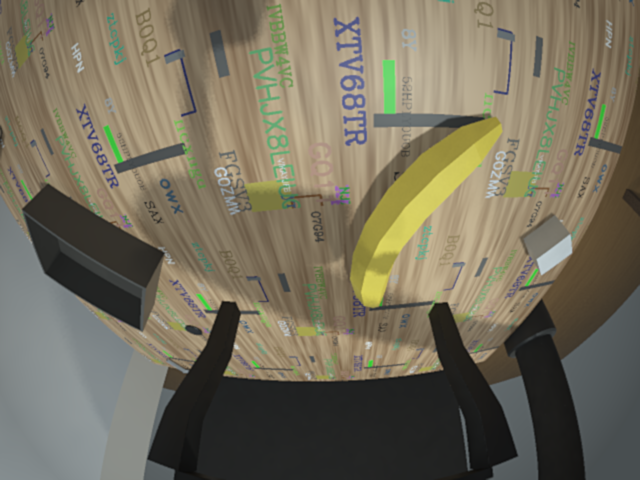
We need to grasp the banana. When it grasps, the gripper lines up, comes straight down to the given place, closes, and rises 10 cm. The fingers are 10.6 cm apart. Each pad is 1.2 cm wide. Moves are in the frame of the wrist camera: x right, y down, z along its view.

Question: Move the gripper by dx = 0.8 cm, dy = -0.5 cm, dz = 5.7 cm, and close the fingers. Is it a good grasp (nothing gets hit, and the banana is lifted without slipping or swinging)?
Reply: Yes
